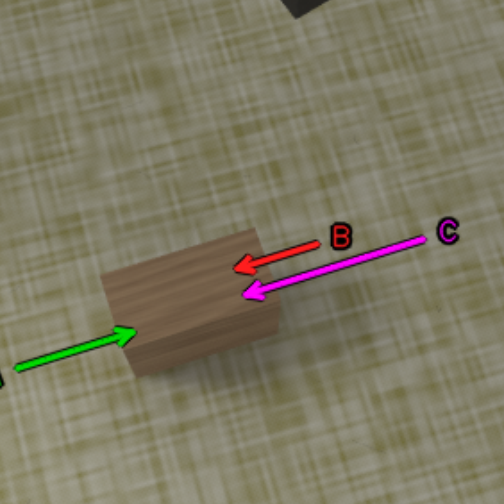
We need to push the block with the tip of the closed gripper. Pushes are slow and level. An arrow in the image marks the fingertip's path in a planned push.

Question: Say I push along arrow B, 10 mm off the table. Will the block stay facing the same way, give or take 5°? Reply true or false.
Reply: false
